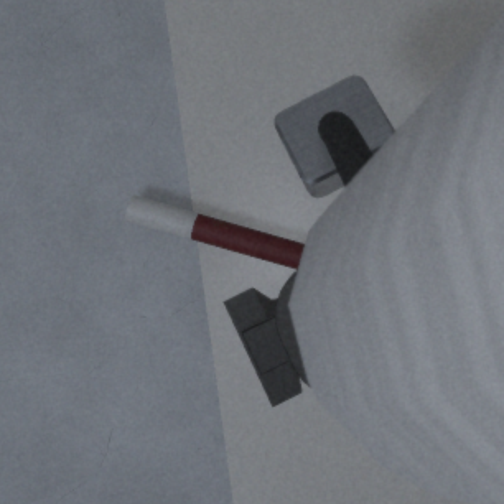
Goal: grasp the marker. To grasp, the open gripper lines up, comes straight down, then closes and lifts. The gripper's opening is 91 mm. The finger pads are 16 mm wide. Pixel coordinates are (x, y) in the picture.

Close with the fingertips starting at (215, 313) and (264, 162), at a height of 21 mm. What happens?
The fingers miss it, and close on air.
